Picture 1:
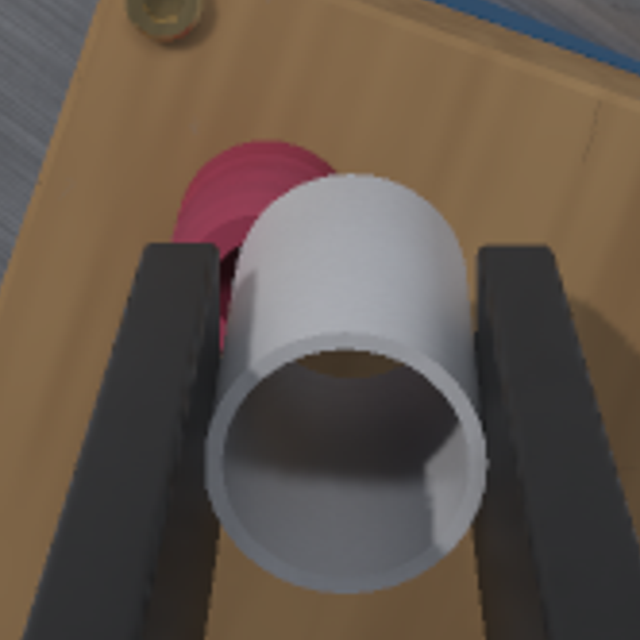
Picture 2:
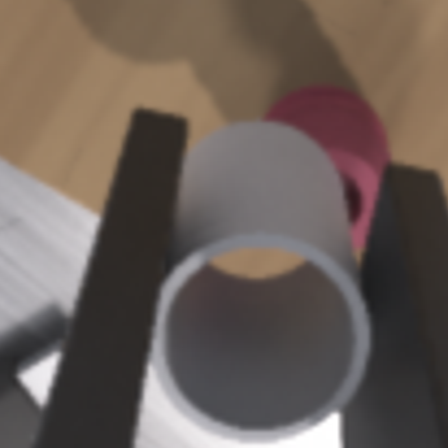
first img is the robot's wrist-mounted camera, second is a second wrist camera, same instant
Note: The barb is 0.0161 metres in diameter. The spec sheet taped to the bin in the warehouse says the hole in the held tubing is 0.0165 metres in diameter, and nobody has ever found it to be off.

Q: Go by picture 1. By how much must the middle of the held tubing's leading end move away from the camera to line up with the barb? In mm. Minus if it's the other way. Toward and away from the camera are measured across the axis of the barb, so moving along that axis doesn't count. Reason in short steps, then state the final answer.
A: Picture 1: leading end at (351, 283), barb at (259, 288)
Picture 2: leading end at (256, 204), barb at (326, 203)
Let g be the gap along the axis, d the offset away from picture 1's camera, and s the offset to the right in picture 1
s ≈ 7.5 mm
In picture 1 it looks -1.4 mm out along the axis: 0.3 g + 0.95 d - 0.06 s = -1.4
In picture 2 it looks -0.5 mm out along the axis: 0.35 g - 0.87 d - 0.34 s = -0.5
Solving: g = 1.9 mm, d = -1.6 mm
Answer: 1.6
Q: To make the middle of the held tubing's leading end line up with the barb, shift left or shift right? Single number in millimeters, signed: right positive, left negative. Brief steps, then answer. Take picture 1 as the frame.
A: Leading end at (351, 283), barb at (259, 288)
Gap along the axis ≈ 2.0 mm
Pushed straight on, it lands at (351, 276)
Its miss has a component of 91.0 px right
Scale that way ≈ 12.16 px/mm
Offset = 91.0 / 12.16 = 7.5 mm
Answer: -7.5
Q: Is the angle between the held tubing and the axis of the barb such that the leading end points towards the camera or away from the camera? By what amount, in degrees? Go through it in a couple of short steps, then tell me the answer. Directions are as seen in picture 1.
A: If it were straight, the held tubing would be seen about 17° from end-on
It's seen about 20° from end-on
Its rear end leans 20 - 17 = 3° away from the camera, so its leading end points towards the camera
Answer: 3° towards
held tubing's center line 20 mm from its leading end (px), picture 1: (348, 376)
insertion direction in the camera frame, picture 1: [-0.01, -0.22, 0.98]
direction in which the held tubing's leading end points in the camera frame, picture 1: [0.00, -0.26, 0.97]
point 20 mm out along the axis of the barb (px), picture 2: (333, 277)
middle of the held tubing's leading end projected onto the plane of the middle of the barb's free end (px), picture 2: (256, 198)
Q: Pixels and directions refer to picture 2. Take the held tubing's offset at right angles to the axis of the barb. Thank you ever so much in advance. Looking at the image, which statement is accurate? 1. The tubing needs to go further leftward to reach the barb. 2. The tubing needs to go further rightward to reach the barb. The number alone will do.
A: 2
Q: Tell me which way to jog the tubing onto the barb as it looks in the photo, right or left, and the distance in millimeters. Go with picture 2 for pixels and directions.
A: Right, 7.6 millimeters
